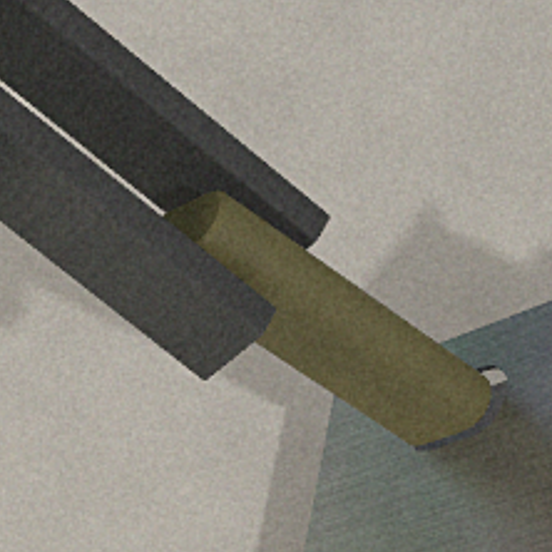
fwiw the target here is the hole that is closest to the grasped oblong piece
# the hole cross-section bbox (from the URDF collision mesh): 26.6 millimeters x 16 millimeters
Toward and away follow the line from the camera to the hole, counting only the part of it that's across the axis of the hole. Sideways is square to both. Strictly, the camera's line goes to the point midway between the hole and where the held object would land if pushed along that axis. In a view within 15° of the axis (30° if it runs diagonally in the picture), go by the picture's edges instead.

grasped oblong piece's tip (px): [450, 412]
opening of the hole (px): [455, 408]
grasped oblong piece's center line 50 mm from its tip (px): [269, 289]
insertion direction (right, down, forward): [0.68, 0.45, 0.57]
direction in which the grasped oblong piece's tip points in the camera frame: [0.68, 0.45, 0.58]
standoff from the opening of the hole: 0.02 cm
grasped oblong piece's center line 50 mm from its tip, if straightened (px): [269, 289]
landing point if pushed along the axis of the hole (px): [450, 413]

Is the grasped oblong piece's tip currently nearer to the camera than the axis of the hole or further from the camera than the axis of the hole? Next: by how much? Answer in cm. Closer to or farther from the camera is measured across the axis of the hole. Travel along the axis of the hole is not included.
further, 0.06 cm

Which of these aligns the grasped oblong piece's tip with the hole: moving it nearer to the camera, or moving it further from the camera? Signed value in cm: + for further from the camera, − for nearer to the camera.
-0.06

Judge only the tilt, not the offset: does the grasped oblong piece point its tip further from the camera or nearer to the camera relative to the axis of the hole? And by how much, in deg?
0°

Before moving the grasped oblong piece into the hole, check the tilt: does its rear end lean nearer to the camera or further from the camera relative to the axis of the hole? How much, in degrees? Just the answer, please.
0°
